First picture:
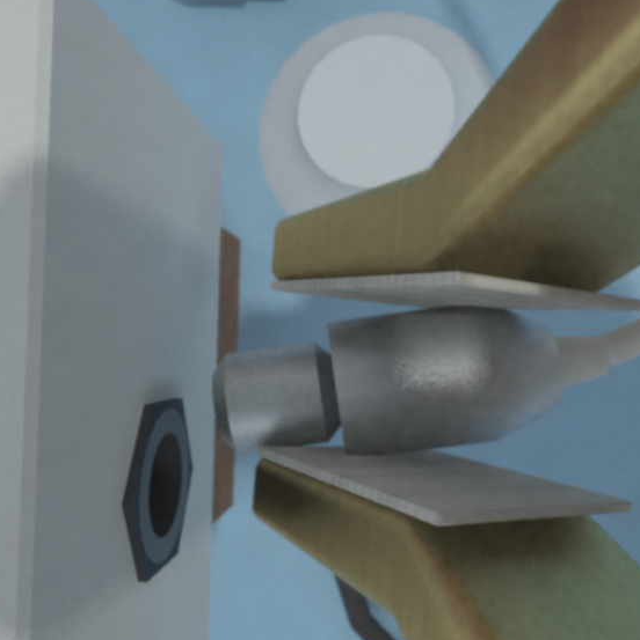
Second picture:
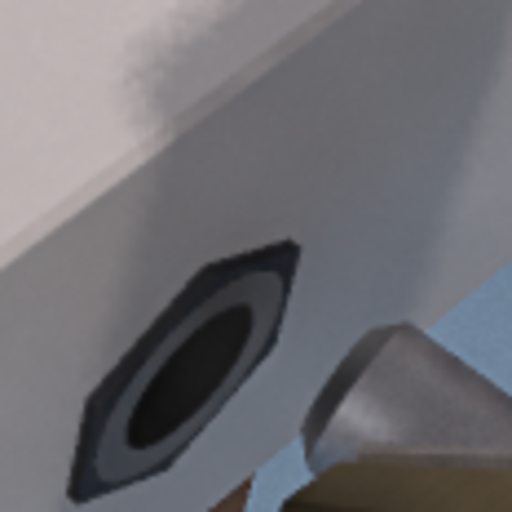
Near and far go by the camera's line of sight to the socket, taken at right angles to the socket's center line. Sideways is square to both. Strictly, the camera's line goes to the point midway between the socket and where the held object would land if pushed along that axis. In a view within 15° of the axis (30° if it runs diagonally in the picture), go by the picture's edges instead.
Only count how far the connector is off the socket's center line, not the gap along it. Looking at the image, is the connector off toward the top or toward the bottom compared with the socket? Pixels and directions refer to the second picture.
It's off toward the top of the image.
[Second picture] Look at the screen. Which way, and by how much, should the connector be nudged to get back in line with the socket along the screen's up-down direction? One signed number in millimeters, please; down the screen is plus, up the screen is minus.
+6.3 mm
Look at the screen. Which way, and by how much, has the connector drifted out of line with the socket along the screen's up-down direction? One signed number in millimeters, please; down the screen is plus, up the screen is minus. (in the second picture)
-6.3 mm
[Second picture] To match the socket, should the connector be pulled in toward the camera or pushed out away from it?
Pulled in
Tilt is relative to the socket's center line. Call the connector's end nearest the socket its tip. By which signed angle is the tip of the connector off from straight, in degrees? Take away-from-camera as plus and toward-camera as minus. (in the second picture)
-9°
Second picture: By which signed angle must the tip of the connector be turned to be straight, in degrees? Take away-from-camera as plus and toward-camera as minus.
+9°
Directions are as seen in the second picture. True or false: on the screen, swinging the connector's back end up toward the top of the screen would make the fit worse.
True
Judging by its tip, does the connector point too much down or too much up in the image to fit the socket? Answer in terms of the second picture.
down
